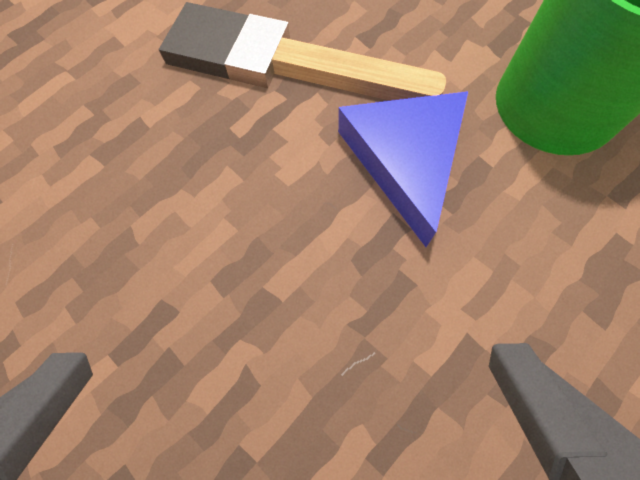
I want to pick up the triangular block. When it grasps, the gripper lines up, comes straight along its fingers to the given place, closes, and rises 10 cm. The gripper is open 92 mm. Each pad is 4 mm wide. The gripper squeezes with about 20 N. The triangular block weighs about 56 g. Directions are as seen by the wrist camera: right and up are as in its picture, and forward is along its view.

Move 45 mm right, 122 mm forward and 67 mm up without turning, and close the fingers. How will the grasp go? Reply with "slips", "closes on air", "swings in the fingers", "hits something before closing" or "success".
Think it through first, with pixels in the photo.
Open fingertips: [304, 168] and [476, 163]
Their height above the table: 12 mm
Way in: clear.
The fingers overlap it by 17 mm from their tips.
Width at the pads: 38 mm
Once gripped, the pads press on it about 25° from head-on.
Weight: about 56 g
Center of mass: [409, 151]
The pads can hold that.
Answer: success
